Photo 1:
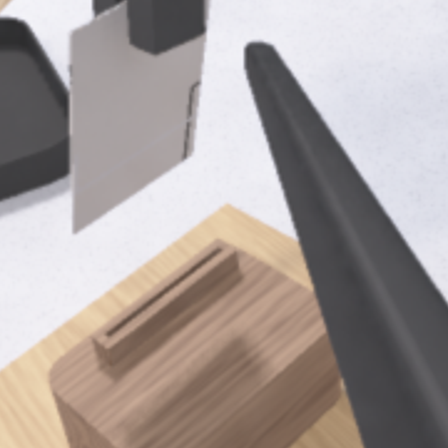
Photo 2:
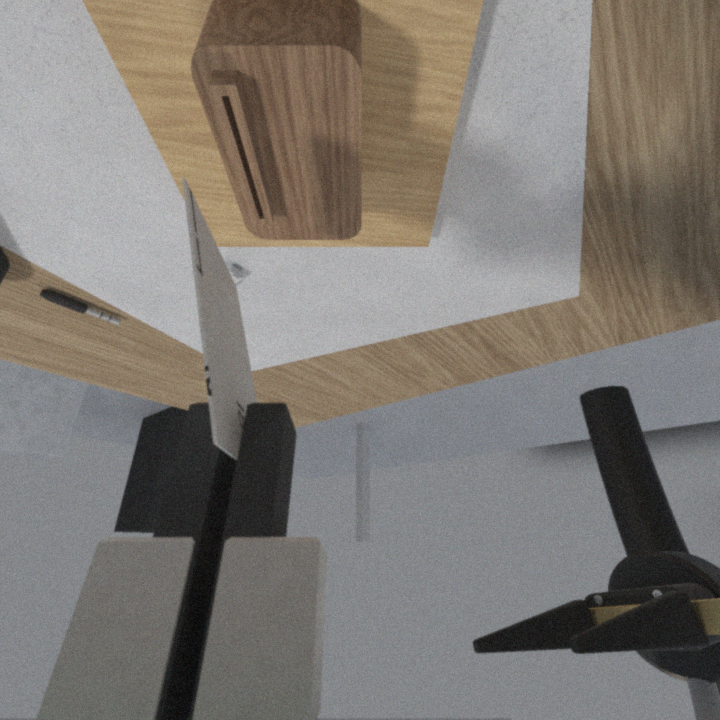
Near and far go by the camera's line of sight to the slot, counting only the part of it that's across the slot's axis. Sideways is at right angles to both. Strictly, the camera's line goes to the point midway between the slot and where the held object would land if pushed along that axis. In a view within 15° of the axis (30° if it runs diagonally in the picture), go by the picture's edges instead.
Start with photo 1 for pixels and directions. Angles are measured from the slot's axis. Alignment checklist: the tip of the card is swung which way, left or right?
left

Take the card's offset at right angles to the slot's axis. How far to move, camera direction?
5.5 mm toward the camera.

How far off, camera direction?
5.5 mm too far from the camera.

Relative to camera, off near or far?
Far

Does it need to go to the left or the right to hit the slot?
right

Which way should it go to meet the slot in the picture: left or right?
Right

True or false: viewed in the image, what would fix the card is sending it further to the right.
True

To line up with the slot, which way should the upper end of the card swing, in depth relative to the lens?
Away from the lens

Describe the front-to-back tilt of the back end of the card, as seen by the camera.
Leaning toward the camera

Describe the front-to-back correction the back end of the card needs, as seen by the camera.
Leaning away from the camera
